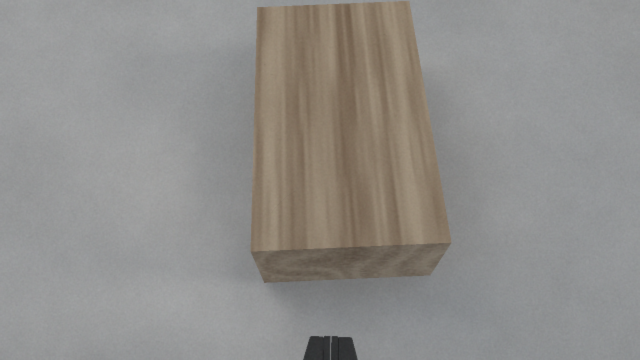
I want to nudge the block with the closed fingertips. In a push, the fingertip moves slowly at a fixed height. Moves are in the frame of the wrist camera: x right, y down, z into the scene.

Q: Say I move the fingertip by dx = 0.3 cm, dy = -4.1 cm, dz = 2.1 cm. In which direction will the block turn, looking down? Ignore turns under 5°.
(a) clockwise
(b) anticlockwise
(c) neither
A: c
